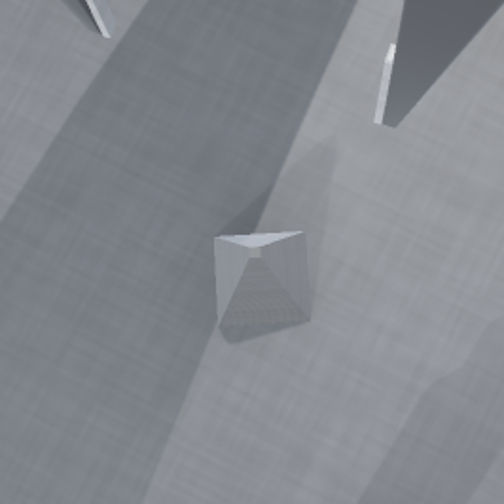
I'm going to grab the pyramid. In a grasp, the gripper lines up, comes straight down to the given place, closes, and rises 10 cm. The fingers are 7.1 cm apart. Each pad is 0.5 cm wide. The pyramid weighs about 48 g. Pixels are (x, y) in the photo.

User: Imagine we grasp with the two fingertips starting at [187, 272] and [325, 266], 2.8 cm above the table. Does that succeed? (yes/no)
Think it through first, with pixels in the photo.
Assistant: Way in: clear.
The fingers overlap it by 2.7 cm from their tips.
Width at the pads: 2.6 cm
Once gripped, the pads press on it about 20° from head-on.
Weight: about 48 g
Center of mass: [260, 272], 0.2 cm horizontally from the middle of where it's gripped
The pads can hold that.
Answer: yes
